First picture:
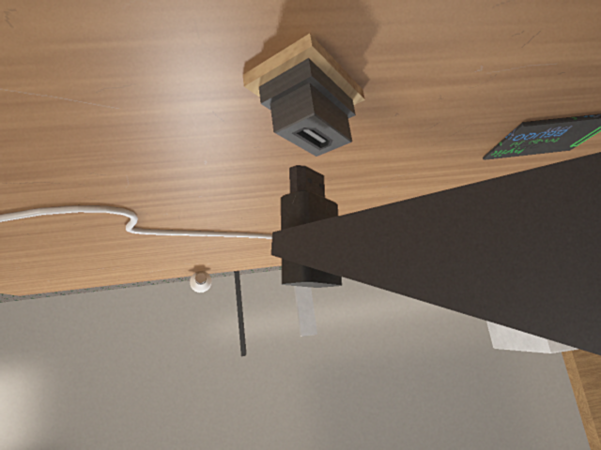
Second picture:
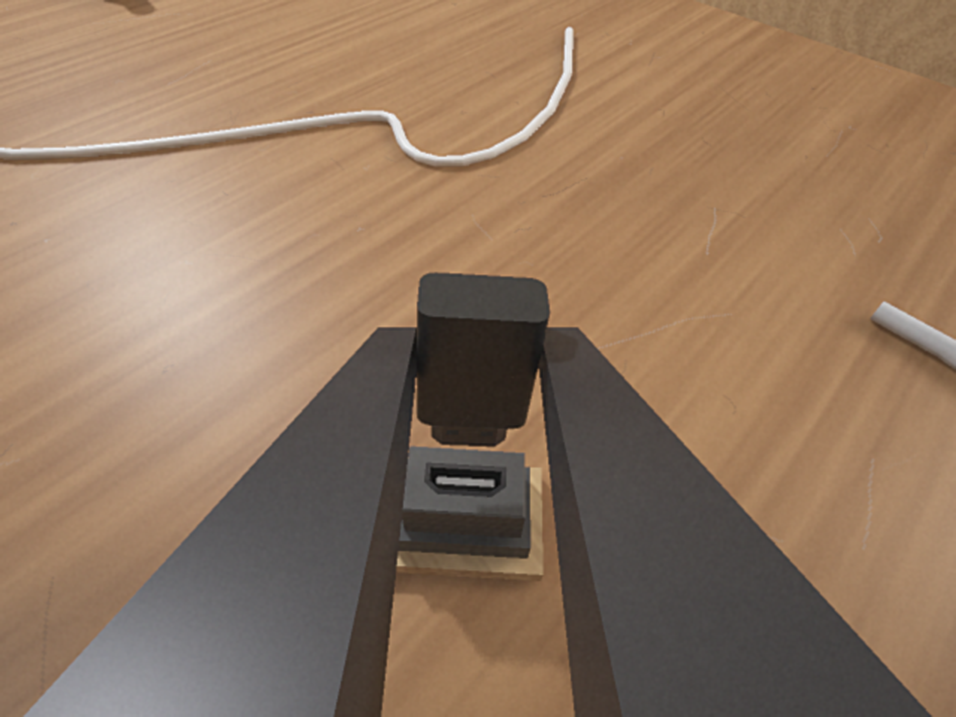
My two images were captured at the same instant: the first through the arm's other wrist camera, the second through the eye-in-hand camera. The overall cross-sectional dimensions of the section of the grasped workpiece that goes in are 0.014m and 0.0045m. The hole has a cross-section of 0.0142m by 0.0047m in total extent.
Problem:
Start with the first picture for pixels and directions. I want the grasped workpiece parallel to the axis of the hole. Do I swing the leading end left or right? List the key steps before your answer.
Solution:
Leading end at [309, 171]
30 mm back along its center line: [312, 269]
If it were straight, that would be at [323, 268]
The difference has a component of 11.2 px left
At about 3.5 px/mm, that's 11.2 / 3.5 = 3.2 mm
Its rear end leans asin(3.2 / 30) = 6° that way, so its leading end points right
Answer: left
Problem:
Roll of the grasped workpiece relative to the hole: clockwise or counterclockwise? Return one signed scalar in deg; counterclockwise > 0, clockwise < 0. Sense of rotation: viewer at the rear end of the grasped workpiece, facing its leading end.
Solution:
3
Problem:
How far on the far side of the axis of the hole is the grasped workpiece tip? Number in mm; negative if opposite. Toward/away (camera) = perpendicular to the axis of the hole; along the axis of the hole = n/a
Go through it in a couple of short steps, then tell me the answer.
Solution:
The first picture: leading end at [309, 171], hole at [315, 138]
The second picture: leading end at [468, 437], hole at [465, 479]
Let g be the gap along the axis, d the offset away from the first picture's camera, and s the offset to the right in the first picture
s ≈ -3.4 mm
In the first picture it looks 9.6 mm out along the axis: 0.88 g + 0.47 d + 0.01 s = 9.6
In the second picture it looks 0.3 mm across the axis (right is positive): -0.86 d - 0.51 s = 0.3
Solving: g = 10.1 mm, d = 1.7 mm
Answer: 1.7
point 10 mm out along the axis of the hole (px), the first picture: [319, 167]
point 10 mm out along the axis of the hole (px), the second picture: [466, 454]
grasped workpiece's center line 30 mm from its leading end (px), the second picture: [481, 318]
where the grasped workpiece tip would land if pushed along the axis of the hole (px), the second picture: [467, 462]
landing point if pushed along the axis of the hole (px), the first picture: [304, 142]
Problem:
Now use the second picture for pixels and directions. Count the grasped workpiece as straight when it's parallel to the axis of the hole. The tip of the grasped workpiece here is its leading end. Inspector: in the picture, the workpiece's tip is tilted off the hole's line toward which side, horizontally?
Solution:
Left
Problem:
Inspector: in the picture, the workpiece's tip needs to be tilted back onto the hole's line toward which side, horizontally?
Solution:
Right
